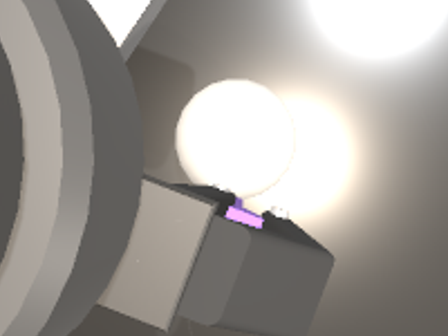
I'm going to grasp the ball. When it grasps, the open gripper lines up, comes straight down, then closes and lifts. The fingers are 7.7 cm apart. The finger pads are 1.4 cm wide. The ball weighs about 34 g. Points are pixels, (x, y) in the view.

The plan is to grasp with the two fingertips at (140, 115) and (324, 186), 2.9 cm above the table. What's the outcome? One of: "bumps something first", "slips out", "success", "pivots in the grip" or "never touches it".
success
